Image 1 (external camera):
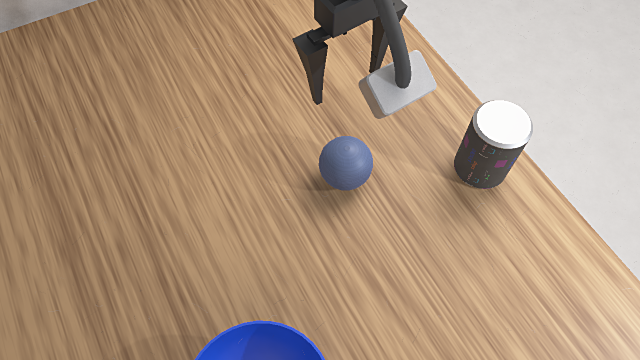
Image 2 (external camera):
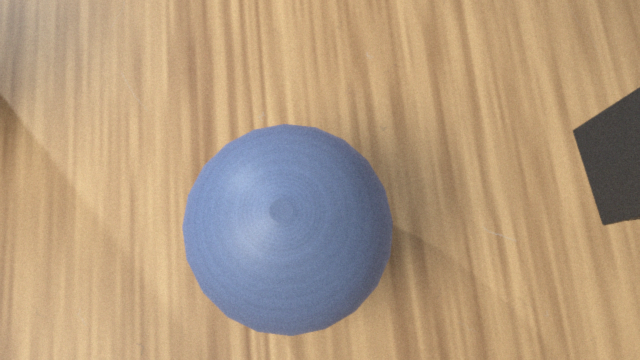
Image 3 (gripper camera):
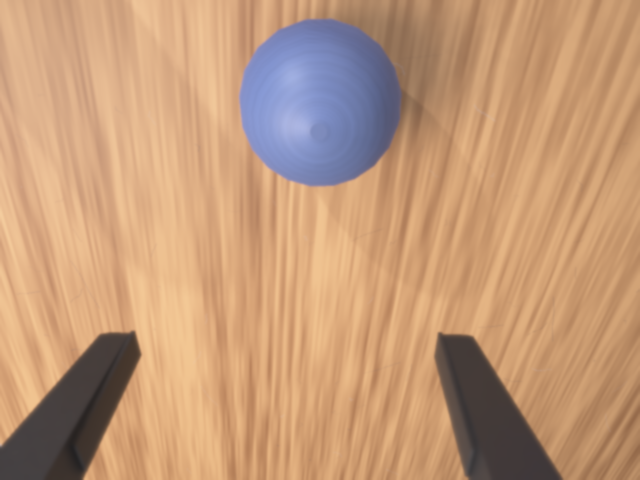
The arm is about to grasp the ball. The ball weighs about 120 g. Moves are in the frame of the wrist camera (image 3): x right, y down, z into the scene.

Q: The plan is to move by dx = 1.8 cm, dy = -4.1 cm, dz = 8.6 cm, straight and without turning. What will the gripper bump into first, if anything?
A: Nothing

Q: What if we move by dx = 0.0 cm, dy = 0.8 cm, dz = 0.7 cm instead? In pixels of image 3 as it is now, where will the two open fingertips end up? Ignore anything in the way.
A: (149, 366) and (428, 368)

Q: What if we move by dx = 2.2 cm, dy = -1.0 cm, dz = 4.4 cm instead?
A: (257, 282) and (470, 283)

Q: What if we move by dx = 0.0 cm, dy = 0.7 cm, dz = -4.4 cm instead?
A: (21, 456) and (512, 461)

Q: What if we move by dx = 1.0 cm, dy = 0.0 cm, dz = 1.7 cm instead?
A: (200, 329) and (458, 330)
